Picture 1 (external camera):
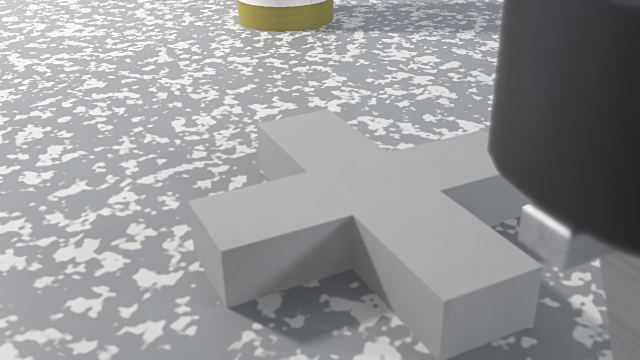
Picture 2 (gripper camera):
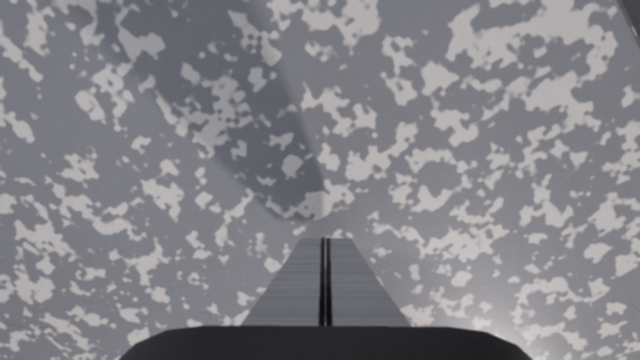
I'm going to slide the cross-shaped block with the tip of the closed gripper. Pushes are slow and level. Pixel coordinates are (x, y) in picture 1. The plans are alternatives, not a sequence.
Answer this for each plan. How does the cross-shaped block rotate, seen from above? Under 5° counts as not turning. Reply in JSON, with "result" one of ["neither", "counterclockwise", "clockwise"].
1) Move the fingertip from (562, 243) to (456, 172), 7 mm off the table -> {"result": "counterclockwise"}
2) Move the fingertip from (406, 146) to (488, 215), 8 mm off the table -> {"result": "clockwise"}
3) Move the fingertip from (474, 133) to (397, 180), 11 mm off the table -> {"result": "clockwise"}
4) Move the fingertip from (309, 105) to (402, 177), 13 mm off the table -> {"result": "clockwise"}
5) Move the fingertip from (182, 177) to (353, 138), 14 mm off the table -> {"result": "clockwise"}
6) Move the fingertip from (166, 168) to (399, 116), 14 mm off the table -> {"result": "clockwise"}
